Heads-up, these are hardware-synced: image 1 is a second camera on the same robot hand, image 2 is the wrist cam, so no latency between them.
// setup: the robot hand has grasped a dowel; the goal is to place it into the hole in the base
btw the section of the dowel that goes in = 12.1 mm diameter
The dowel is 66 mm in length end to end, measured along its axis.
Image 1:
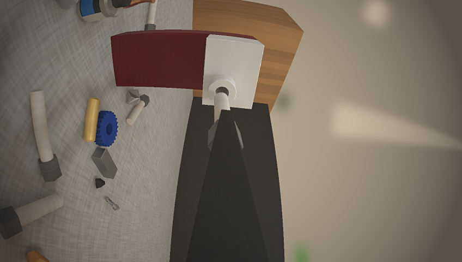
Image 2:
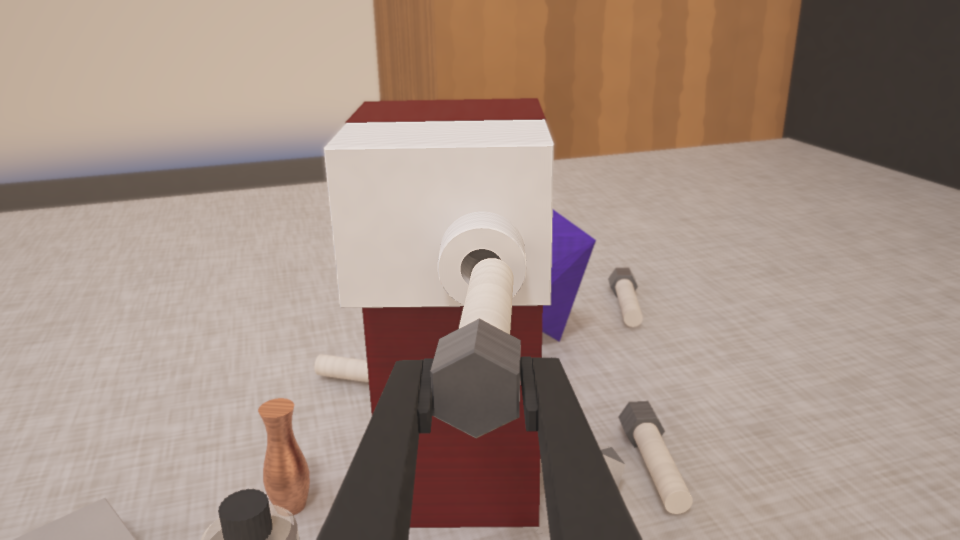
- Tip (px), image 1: (221, 98)
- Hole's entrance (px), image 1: (221, 93)
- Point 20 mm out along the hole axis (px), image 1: (221, 103)
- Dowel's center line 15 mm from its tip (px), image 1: (221, 106)
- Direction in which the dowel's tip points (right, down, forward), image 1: [-0.08, -0.56, 0.82]
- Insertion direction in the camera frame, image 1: [-0.02, -0.60, 0.80]
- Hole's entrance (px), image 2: (482, 269)
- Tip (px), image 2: (492, 278)
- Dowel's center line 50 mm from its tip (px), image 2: (480, 359)
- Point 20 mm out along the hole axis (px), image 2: (481, 298)
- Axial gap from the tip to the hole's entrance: 6.0 mm
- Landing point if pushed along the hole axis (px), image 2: (492, 270)
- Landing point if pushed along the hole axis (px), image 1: (221, 95)
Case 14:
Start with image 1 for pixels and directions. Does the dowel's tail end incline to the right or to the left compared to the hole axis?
Right
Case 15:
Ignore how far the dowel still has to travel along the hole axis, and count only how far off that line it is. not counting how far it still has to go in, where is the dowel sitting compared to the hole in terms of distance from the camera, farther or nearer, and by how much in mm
farther, 2.8 mm
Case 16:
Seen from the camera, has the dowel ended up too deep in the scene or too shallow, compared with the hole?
Too deep
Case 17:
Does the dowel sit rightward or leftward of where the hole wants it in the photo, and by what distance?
Leftward, 0.6 mm
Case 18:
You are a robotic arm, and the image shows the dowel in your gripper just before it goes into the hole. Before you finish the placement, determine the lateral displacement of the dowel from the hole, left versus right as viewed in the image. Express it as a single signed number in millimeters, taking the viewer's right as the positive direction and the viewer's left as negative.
-0.6 mm
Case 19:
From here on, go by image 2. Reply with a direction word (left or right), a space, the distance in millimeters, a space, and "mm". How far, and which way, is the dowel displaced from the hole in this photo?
right 2.9 mm
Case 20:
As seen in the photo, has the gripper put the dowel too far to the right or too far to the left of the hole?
It has put it too far to the right.
